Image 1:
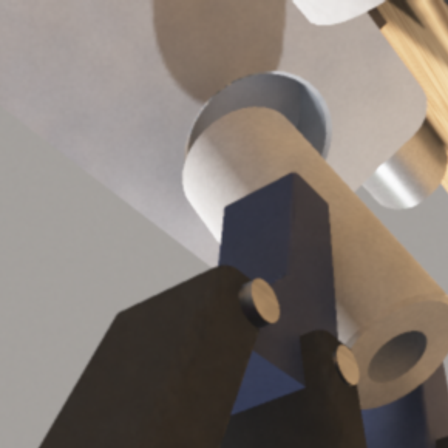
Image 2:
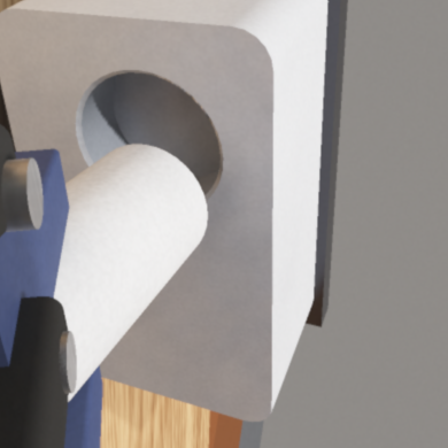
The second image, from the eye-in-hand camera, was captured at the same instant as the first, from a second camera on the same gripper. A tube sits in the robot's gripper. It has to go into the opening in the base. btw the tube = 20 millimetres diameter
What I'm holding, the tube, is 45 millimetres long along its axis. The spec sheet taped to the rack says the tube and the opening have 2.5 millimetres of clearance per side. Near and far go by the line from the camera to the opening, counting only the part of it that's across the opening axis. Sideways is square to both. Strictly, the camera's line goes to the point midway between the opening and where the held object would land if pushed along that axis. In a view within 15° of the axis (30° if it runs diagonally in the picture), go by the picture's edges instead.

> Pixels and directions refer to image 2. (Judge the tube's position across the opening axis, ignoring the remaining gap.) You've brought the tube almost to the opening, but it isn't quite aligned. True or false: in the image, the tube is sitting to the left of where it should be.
False
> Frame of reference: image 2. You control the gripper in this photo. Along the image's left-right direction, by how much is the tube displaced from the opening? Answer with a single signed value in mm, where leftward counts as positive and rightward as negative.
-6.2 mm
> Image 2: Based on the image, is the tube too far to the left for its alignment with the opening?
No
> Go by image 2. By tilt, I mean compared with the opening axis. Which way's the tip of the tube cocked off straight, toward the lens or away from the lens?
Away
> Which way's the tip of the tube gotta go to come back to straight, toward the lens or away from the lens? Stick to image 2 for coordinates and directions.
Toward
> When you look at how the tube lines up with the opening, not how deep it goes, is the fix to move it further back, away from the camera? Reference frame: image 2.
No
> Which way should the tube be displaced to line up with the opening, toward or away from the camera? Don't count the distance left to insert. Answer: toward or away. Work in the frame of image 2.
toward
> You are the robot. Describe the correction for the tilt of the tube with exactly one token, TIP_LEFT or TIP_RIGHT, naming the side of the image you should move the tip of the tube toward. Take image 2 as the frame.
TIP_LEFT
